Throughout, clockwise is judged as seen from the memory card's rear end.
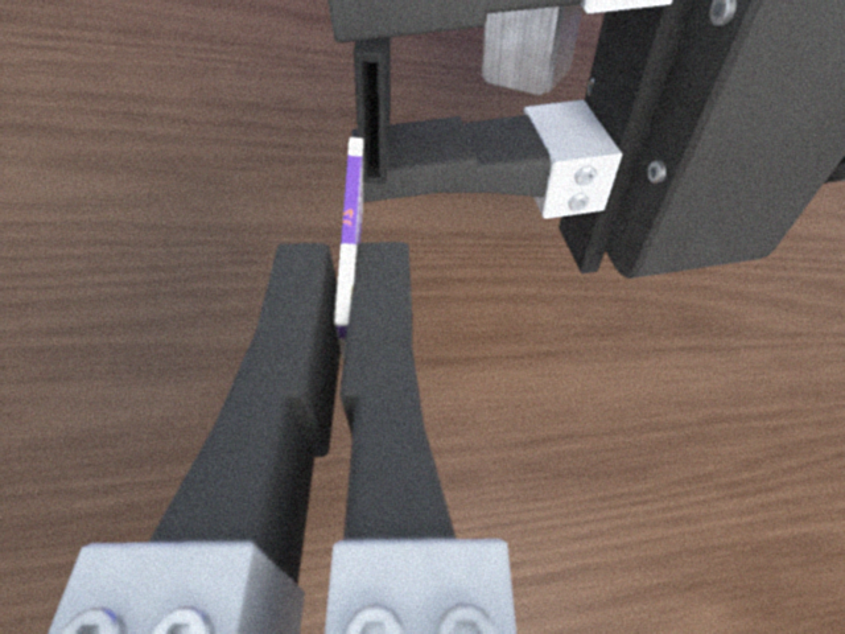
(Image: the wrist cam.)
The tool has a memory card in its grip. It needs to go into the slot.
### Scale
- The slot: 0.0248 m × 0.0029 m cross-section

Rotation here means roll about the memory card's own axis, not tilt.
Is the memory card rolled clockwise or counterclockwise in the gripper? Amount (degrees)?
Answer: 8° clockwise
